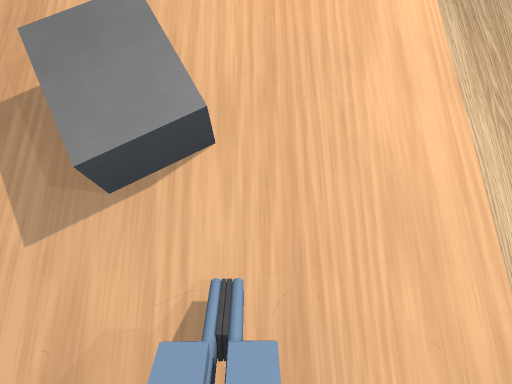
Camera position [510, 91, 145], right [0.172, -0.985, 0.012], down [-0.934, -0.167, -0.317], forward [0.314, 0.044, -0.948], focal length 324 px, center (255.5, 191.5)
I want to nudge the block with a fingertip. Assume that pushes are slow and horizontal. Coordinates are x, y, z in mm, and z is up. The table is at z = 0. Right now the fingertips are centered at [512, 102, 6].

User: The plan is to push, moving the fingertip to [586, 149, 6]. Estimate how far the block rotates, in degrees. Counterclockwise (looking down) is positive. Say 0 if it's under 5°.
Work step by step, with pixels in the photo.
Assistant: The push goes from [227, 291] to [163, 117].
In the photo, it goes mostly up.
The center of mass is at [122, 89]. Projected to the push's height, it's at [130, 102].
The push's line passes right of the center of mass.
Pushing up, right of the center of mass, turns it counterclockwise.
Answer: 10
